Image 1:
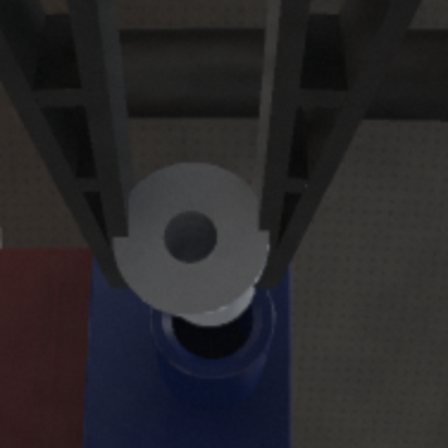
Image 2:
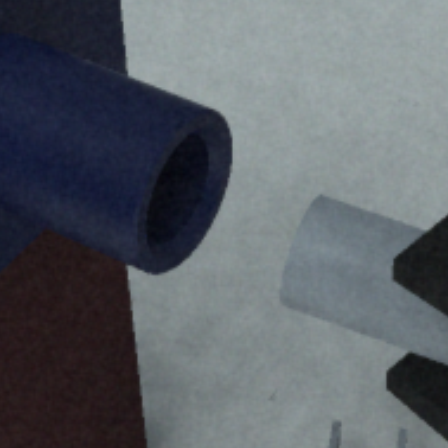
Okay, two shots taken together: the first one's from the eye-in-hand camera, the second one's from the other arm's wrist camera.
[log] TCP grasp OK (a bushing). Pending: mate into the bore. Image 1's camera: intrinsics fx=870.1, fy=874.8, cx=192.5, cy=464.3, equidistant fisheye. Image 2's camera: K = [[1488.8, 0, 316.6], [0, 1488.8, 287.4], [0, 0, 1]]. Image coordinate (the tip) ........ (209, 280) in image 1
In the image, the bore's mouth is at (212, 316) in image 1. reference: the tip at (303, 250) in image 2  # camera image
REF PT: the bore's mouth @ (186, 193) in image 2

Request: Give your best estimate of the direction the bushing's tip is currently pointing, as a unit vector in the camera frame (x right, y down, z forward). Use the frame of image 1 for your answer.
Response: [0.10, -0.03, 0.99]

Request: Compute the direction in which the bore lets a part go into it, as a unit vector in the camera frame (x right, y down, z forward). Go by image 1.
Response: [0.01, 0.12, 0.99]

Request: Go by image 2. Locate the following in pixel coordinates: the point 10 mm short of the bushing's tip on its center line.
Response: (381, 277)

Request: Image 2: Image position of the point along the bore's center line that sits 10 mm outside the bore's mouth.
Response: (255, 222)

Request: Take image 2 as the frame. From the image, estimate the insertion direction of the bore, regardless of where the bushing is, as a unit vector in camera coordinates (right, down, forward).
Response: [-0.86, -0.37, 0.35]

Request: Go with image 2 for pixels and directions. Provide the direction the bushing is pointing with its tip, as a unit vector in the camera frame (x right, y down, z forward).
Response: [-0.92, -0.33, 0.19]

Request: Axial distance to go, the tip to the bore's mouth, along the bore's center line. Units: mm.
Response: 17.0 mm

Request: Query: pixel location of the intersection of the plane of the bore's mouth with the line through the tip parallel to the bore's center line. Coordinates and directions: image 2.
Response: (183, 200)

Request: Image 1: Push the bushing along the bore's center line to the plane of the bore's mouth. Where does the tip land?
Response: (209, 312)

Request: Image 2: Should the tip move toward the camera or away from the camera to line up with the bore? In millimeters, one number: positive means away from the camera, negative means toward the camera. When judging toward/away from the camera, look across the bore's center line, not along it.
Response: 0.1

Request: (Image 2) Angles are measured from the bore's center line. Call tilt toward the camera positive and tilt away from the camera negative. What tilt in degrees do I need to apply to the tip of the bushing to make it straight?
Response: -9°

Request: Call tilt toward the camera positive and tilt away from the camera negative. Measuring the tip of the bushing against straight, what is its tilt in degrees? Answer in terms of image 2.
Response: +9°

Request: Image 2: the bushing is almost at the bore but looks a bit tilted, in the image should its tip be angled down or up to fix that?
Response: its tip should be angled up.

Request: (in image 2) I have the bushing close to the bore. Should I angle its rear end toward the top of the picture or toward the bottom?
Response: Bottom

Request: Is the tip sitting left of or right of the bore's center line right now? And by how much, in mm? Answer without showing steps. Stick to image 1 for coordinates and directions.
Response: left, 0.6 mm
